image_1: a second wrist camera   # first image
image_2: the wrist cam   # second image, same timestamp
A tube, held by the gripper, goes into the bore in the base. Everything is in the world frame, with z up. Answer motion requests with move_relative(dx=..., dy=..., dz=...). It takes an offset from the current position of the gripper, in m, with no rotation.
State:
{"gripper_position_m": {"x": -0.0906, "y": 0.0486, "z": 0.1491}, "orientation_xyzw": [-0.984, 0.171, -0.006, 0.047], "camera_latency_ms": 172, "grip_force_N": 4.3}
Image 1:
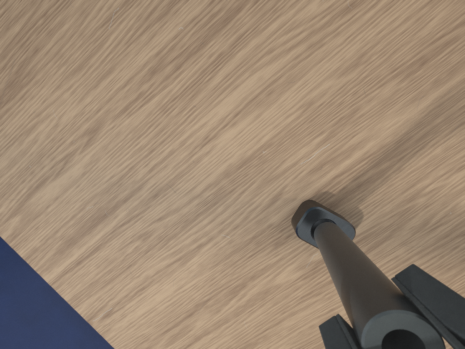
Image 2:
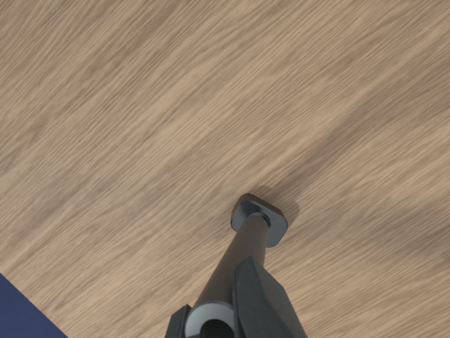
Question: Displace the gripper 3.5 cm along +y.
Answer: move_relative(dx=0.0000, dy=0.0350, dz=0.0000)

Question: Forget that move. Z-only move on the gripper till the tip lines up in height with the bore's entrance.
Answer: move_relative(dx=0.0000, dy=0.0000, dz=-0.0213)
